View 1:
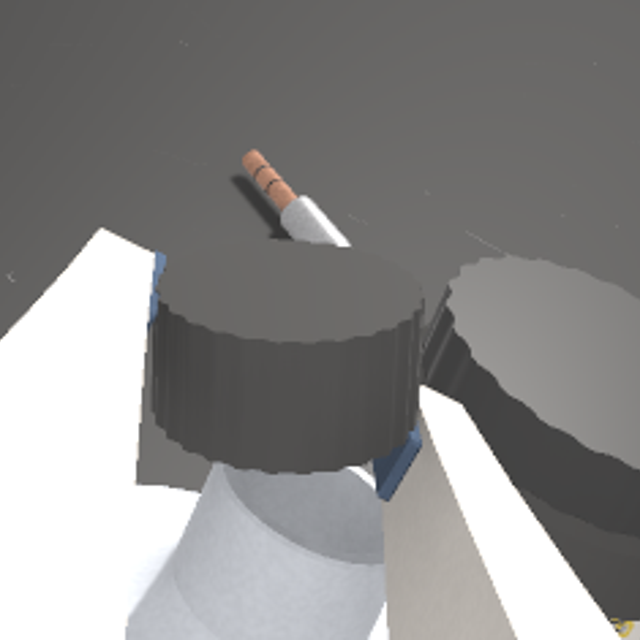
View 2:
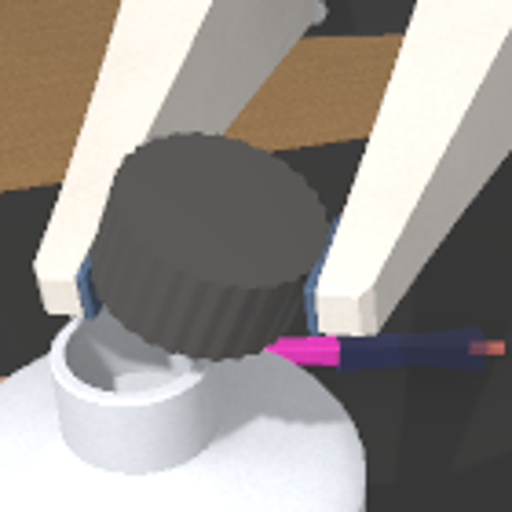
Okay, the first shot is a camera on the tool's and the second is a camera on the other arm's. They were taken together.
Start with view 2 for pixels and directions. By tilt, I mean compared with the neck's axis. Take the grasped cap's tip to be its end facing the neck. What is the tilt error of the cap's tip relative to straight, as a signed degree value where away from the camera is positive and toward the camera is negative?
+9.4°

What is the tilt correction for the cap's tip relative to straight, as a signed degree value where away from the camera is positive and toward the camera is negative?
-9.4°

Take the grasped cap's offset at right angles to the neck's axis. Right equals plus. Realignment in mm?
-8.5 mm

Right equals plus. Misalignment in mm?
8.5 mm

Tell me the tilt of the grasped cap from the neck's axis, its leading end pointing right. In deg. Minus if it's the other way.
-18.5
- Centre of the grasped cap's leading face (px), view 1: x=284, y=406
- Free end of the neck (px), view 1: x=316, y=494
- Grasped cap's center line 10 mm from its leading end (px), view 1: x=288, y=312
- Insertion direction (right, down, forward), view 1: [-0.39, 0.91, 0.15]
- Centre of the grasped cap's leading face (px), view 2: x=192, y=280
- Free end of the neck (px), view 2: x=132, y=347
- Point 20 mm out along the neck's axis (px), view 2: x=118, y=221
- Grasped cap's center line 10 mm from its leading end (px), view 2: x=215, y=223
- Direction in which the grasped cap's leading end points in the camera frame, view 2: [-0.17, 0.60, 0.78]
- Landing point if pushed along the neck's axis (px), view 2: x=196, y=339
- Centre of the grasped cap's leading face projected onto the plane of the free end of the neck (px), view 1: x=248, y=487

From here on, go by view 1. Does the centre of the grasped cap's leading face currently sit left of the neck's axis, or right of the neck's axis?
Left

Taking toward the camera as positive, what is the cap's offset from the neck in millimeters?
5.2 mm

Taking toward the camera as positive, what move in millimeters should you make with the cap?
-5.2 mm
